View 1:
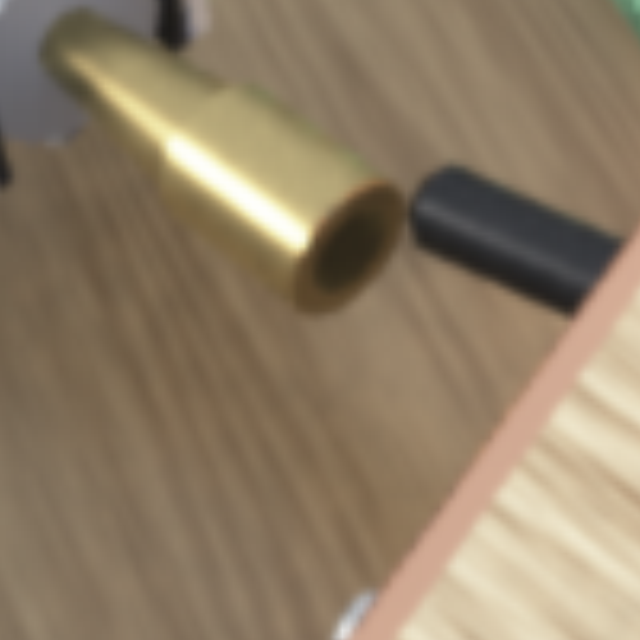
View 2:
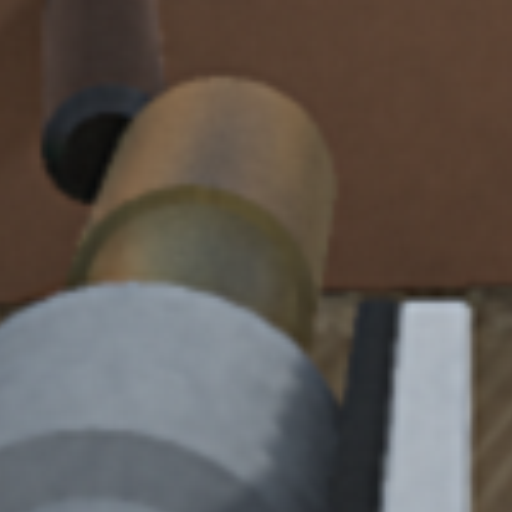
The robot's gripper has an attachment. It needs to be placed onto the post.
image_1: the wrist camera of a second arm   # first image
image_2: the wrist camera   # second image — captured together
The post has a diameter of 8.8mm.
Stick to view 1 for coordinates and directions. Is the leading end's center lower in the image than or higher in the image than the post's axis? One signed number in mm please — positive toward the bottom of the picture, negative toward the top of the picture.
7.2
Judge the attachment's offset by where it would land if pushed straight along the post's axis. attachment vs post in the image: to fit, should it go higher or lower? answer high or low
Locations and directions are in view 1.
high
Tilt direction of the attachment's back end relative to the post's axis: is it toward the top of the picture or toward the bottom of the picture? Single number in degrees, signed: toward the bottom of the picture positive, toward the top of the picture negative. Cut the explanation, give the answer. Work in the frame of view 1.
-10
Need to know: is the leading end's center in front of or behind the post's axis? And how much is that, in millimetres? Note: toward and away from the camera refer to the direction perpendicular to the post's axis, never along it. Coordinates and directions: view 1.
in front, 2.9 mm
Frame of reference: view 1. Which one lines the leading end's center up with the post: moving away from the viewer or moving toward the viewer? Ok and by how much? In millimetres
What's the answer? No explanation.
away, 2.9 mm
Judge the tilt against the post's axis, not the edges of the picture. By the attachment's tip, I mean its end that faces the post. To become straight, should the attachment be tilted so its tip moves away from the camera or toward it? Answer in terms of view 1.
It should be tilted so its tip moves away from the camera.
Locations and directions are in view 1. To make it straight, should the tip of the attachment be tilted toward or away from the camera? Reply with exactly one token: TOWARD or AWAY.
AWAY
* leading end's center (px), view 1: (351, 250)
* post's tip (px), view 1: (426, 201)
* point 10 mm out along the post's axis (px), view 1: (339, 161)
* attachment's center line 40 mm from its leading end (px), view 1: (66, 39)
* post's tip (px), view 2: (107, 154)
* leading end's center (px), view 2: (223, 185)
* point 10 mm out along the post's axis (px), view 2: (110, 221)
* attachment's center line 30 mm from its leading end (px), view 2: (162, 410)
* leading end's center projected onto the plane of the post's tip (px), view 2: (219, 162)
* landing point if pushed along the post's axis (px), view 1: (382, 265)
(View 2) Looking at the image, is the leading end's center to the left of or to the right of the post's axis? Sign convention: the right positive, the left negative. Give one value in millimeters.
7.5
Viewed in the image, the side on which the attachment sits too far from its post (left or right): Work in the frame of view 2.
Right
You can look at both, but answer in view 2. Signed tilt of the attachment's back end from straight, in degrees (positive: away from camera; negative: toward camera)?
-3°
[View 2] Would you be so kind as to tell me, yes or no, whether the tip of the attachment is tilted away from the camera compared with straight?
Yes
